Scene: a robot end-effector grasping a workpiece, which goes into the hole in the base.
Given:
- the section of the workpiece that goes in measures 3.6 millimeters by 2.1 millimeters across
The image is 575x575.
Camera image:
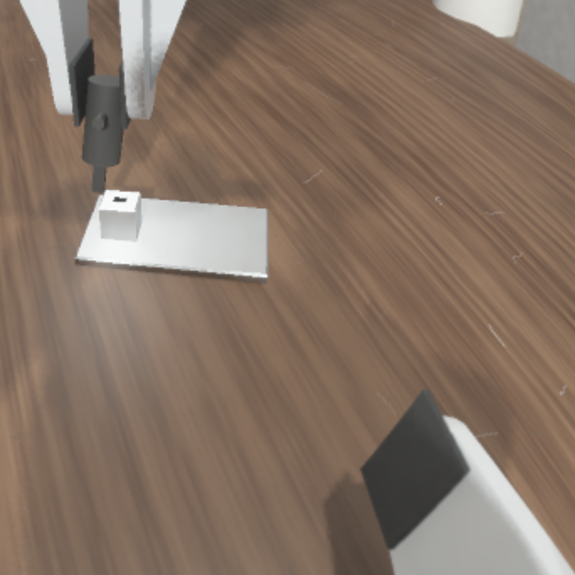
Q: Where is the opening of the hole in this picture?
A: (120, 199)

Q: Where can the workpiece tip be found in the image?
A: (97, 191)

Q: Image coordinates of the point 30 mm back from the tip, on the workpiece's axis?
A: (107, 96)

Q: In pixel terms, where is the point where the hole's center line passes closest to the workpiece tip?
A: (119, 198)

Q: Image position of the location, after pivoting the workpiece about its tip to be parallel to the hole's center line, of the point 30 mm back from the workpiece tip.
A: (90, 101)

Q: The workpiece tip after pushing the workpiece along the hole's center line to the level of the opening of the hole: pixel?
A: (98, 192)

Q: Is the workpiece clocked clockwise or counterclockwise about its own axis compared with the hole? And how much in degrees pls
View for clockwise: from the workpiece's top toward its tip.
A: Hard to tell from this view: probably between 23° clockwise and 31° counterclockwise. I'd look again from closer, or from another side.

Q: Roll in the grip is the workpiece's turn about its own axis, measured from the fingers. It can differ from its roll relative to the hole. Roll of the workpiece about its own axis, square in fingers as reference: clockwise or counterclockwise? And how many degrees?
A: Can't tell exactly from this view: somewhere between 35° clockwise and 19° counterclockwise. I'd look again from closer, or from another side.

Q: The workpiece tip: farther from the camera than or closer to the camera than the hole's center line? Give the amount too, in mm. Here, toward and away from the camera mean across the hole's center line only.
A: farther, 4.5 mm

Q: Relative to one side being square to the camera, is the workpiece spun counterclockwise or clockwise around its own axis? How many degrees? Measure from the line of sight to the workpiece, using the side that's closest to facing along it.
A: Hard to tell from this view: probably between 35° clockwise and 19° counterclockwise. I'd look again from closer, or from another side.

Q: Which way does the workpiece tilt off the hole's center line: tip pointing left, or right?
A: left

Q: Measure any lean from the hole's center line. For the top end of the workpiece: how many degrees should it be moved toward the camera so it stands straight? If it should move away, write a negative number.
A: +6°
